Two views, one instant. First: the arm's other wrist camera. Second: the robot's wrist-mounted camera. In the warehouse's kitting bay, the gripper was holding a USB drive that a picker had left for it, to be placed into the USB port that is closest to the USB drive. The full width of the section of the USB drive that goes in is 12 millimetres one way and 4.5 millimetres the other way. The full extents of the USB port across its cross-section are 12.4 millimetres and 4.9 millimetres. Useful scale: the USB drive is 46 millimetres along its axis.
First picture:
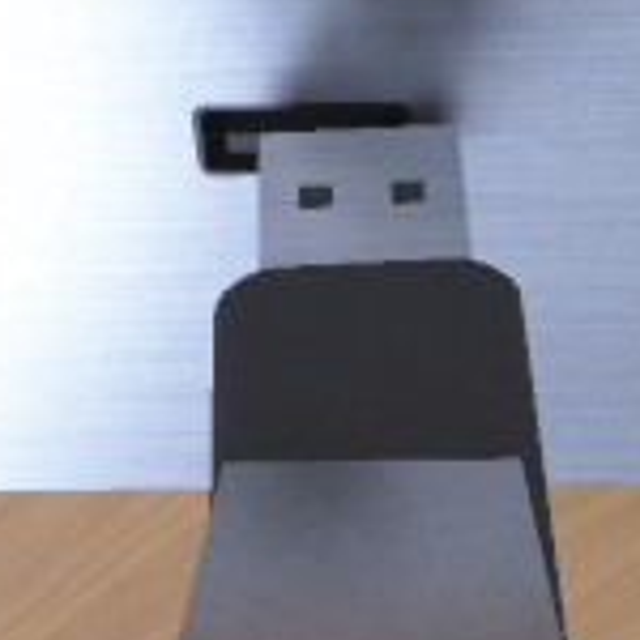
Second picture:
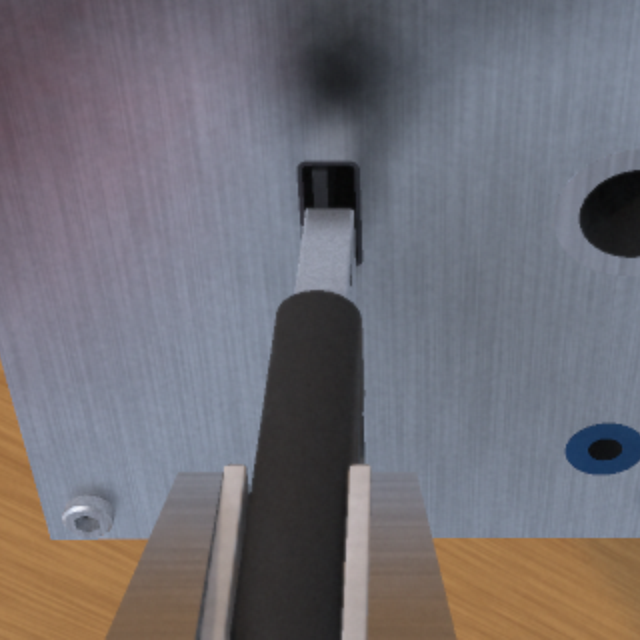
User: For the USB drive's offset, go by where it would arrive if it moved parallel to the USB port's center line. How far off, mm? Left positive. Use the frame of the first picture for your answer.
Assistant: -3.4 mm

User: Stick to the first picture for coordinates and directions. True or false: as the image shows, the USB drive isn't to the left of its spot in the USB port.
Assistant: True

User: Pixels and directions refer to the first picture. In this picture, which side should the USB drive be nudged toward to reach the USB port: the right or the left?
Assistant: It should be nudged toward the left.

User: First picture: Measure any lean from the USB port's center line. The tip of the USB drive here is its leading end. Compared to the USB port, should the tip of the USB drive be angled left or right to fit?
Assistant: Right.

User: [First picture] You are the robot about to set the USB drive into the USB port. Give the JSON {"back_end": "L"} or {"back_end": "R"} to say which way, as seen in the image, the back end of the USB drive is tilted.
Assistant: {"back_end": "R"}
